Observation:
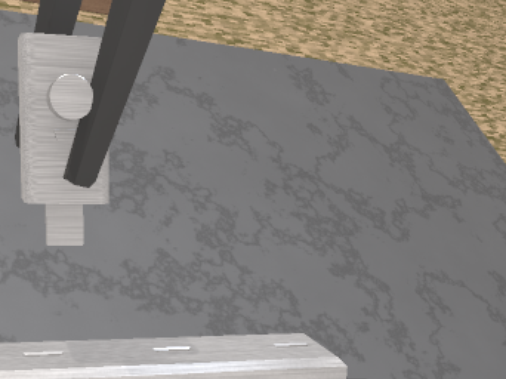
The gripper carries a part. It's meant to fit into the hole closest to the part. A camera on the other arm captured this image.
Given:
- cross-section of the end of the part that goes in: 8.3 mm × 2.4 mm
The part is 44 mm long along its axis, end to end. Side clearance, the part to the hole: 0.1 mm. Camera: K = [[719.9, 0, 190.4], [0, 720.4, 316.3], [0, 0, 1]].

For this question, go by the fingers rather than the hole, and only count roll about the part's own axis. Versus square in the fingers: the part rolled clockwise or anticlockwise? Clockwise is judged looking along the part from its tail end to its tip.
Clockwise

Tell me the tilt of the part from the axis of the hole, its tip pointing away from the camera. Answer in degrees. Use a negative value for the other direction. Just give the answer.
0
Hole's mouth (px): (43, 354)
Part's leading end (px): (64, 245)
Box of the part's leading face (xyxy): [46, 244, 82, 245]
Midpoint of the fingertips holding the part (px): (50, 165)
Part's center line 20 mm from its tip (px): (63, 155)
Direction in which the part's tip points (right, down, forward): [-0.03, 0.97, 0.24]
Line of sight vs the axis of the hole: 73°
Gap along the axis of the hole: 26.0 mm
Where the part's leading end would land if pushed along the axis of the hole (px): (65, 353)
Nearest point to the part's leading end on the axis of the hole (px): (41, 244)
